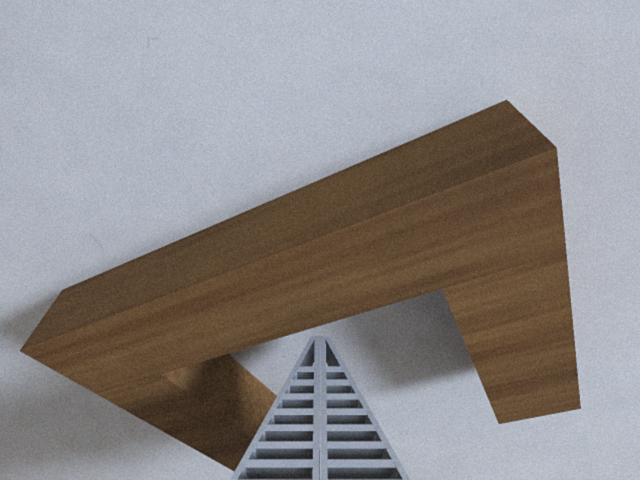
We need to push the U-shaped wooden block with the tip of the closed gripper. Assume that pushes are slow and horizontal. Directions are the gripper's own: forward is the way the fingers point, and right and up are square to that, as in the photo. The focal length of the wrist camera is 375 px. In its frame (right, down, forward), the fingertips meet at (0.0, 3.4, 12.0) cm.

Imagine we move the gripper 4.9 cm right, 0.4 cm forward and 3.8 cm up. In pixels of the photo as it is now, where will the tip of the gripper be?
(512, 261)

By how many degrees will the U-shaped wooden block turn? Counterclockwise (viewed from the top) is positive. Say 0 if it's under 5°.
0

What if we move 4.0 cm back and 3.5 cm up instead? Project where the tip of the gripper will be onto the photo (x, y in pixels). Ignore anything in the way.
(320, 457)

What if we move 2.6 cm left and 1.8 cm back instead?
(230, 404)
